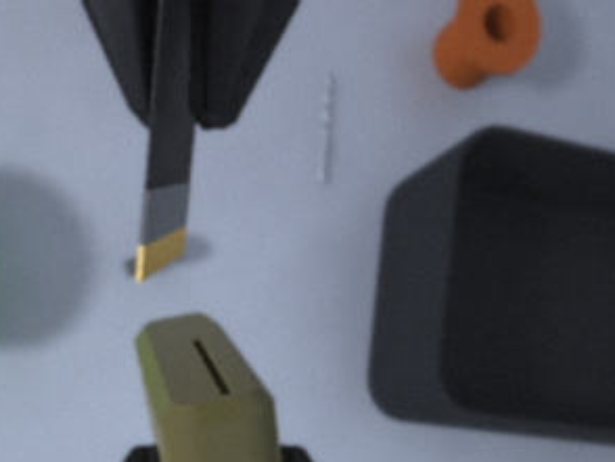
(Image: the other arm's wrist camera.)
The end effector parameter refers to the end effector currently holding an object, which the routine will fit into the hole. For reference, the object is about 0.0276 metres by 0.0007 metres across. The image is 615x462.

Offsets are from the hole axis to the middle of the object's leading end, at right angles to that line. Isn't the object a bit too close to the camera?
Yes
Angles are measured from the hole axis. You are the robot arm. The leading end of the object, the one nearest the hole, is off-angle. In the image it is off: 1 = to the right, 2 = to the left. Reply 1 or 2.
2
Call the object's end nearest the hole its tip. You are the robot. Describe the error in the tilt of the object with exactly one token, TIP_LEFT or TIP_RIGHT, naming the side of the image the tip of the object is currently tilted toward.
TIP_LEFT
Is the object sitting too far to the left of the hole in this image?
Yes
